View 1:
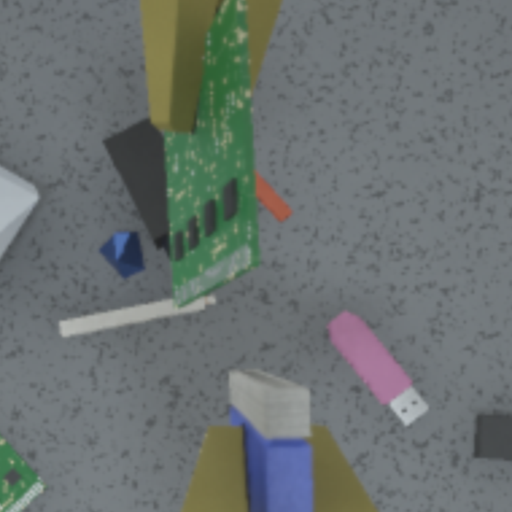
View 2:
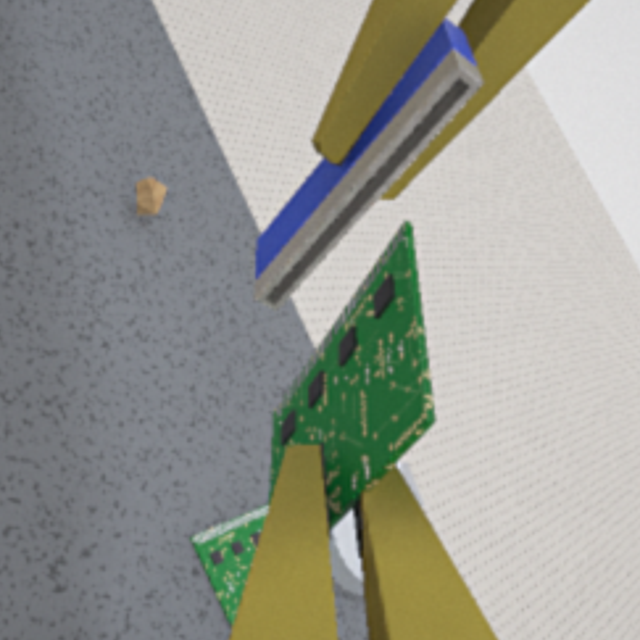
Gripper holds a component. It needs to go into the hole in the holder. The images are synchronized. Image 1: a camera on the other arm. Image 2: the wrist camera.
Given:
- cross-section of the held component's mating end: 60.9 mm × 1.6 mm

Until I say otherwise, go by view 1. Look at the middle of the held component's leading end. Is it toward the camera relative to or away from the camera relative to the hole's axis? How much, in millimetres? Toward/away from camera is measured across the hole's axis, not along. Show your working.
View 1: leading end at [209, 291], hole at [260, 376]
View 2: leading end at [333, 329], hole at [355, 205]
Let g be the gap along the axis, d the offset away from view 1's camera, and s the offset to the right in view 1
s ≈ -9.1 mm
In view 1 it looks 17.5 mm out along the axis: 1.0 g + 0.05 d = 17.5
In view 2 it looks -7.6 mm across the axis (right is positive): -0.76 d - 0.65 s = -7.6
Solving: g = 16.6 mm, d = 17.8 mm
Final answer: away, 17.8 mm
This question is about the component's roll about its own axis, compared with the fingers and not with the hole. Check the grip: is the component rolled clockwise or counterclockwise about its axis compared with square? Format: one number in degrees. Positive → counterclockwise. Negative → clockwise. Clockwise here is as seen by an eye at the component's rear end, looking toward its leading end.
-24
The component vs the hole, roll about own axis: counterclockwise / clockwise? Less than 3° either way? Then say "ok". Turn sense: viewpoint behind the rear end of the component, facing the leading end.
counterclockwise
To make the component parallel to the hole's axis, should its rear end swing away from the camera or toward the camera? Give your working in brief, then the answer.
If it were straight, the component would be seen about 93° from end-on
It's seen about 97° from end-on
Its rear end leans 97 - 93 = 4° away from the camera, so its leading end points toward the camera
Final answer: toward
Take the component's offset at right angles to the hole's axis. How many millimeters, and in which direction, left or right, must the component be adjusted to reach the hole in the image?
9.1 mm, right
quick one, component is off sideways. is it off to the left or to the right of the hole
to the left
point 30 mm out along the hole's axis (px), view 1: [254, 208]
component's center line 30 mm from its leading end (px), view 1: [201, 142]
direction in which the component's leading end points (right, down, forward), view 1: [0.06, 1.00, 0.01]
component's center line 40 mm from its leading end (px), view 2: [335, 487]
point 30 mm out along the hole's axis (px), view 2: [366, 296]
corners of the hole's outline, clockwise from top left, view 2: [458, 77], [471, 86], [274, 305], [264, 299]
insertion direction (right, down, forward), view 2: [0.02, -0.73, 0.68]
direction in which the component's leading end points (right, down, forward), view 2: [0.05, -0.78, 0.63]
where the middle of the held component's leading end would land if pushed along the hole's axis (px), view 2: [330, 280]
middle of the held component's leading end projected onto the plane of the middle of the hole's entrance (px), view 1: [212, 374]
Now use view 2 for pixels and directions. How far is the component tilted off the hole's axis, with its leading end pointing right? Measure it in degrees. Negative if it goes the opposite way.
+2
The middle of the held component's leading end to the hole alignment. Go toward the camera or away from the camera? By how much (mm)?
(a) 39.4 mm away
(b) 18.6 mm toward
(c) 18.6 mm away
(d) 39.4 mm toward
b
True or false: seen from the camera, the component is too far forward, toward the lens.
False
